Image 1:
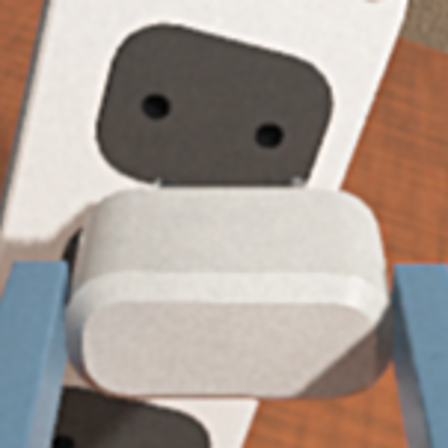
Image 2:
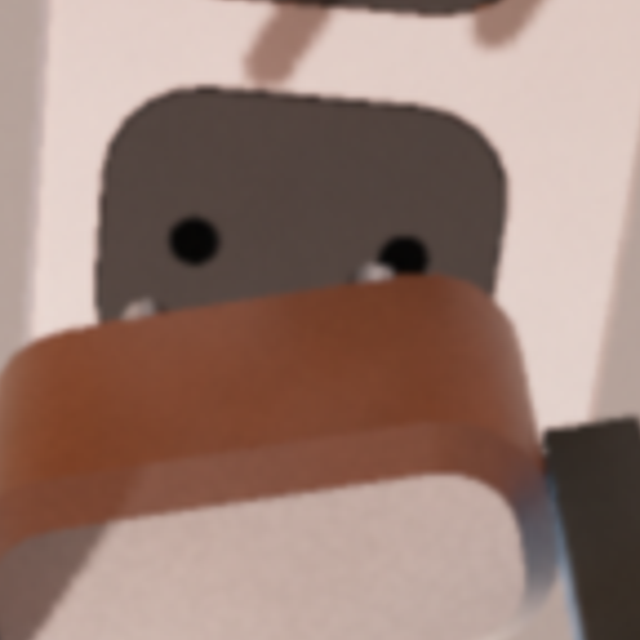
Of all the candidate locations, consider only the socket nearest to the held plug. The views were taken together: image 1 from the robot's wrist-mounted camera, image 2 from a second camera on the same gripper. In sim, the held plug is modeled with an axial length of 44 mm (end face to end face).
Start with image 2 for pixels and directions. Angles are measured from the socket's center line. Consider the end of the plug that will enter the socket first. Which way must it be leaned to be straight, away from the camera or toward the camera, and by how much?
Away from the camera, 3°
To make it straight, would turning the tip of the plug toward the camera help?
No
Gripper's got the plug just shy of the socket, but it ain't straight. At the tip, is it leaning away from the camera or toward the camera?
Toward
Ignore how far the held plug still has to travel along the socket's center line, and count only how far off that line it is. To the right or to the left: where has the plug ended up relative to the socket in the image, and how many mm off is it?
To the left, 3.5 mm
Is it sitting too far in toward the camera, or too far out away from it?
Too far in toward the camera
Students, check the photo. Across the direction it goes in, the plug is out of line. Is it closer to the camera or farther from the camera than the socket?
Closer
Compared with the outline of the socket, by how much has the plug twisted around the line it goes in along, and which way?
Anticlockwise, 15°.
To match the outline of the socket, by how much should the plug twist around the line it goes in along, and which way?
Clockwise, 15°.
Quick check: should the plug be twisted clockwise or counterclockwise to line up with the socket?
clockwise
